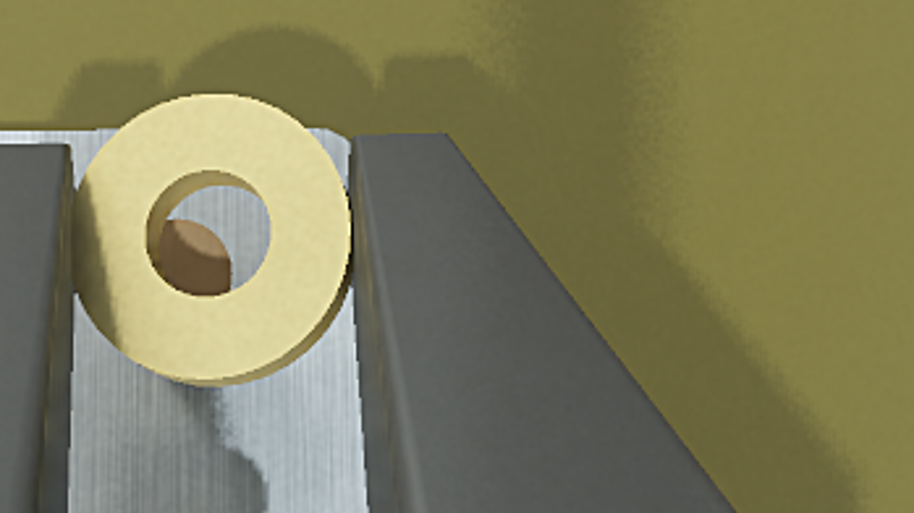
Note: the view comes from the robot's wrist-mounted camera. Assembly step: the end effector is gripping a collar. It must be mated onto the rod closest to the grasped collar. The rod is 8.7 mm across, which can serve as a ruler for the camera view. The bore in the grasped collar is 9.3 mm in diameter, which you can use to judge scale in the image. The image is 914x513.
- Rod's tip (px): (176, 274)
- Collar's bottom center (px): (220, 246)
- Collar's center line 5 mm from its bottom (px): (208, 234)
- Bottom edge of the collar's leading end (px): (217, 386)
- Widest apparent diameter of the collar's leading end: 279 px
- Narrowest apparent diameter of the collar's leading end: 266 px
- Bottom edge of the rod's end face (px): (174, 330)
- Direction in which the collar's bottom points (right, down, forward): [0.10, 0.33, 0.94]
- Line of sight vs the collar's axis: 14°
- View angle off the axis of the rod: 9°
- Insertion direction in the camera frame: [-0.06, 0.33, 0.94]
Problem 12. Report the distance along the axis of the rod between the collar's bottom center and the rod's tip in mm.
Can't tell exactly when looking along the axis: probably 0 to 7 mm. A side view would help.
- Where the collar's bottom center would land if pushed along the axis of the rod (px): (220, 256)
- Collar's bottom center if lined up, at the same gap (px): (174, 264)
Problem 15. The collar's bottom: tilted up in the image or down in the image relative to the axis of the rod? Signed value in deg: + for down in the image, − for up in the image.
0
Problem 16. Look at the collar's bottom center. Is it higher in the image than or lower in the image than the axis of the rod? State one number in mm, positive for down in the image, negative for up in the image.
-1
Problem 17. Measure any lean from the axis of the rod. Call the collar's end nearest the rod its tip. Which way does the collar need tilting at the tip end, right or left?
Left
